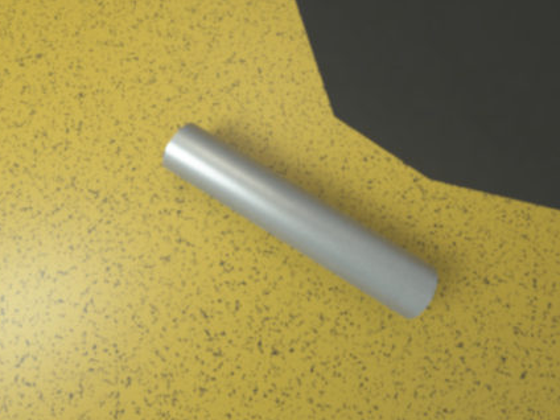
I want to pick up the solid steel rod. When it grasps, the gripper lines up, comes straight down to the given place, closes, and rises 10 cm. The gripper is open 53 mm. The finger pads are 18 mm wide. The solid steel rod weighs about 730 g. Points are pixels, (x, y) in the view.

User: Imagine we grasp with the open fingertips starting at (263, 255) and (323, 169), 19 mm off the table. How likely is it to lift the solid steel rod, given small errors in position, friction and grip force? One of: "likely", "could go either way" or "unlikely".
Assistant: could go either way
